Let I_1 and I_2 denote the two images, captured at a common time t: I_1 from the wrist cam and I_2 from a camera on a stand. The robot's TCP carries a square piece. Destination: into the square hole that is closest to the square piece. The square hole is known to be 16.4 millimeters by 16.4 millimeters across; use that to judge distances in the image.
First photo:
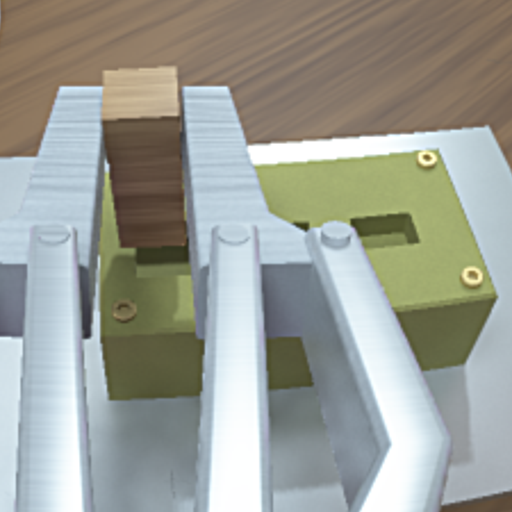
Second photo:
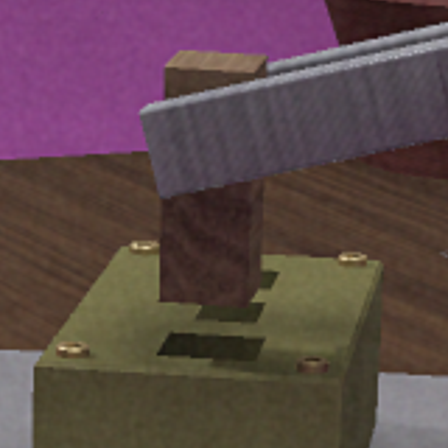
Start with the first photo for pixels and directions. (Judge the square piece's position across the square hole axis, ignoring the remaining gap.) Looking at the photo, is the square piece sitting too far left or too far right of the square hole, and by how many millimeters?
Too far left, 4 mm

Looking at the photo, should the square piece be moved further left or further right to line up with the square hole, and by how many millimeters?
Further right, 4 mm

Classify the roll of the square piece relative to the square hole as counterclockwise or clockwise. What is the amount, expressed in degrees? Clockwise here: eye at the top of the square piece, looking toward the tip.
clockwise, 2 deg

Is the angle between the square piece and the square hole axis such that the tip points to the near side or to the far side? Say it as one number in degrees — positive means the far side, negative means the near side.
0
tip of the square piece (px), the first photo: [152, 221]
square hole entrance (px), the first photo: [170, 248]
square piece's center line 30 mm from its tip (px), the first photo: [143, 125]
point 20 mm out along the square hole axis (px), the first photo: [169, 191]
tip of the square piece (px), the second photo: [210, 293]
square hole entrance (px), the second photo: [211, 346]
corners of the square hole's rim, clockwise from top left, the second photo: [169, 332], [266, 338], [255, 361], [155, 355]
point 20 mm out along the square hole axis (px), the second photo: [215, 229]
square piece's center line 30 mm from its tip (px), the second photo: [215, 114]
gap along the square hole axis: 10 mm
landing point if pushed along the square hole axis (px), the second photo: [208, 352]
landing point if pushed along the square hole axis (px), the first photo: [153, 248]
